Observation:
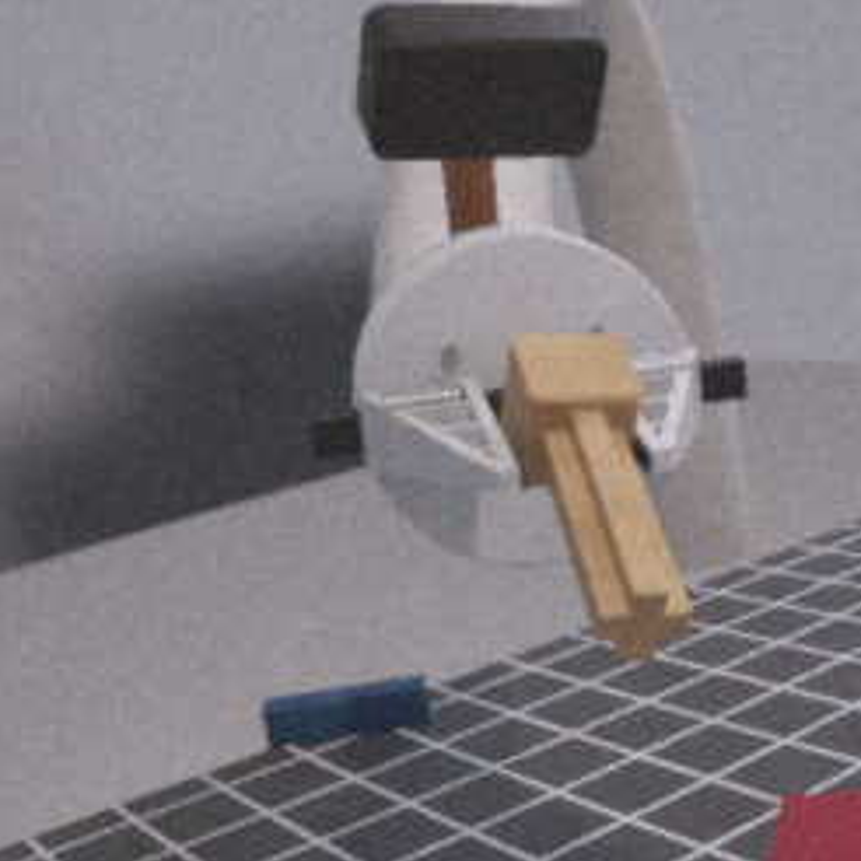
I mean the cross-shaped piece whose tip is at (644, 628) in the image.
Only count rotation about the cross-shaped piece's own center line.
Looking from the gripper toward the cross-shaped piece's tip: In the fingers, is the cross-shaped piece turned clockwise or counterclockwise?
Counterclockwise
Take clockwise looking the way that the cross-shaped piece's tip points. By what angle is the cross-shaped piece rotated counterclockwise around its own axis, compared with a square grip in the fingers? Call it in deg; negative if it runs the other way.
+8
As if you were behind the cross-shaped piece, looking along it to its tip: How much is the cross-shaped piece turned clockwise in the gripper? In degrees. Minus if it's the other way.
-8
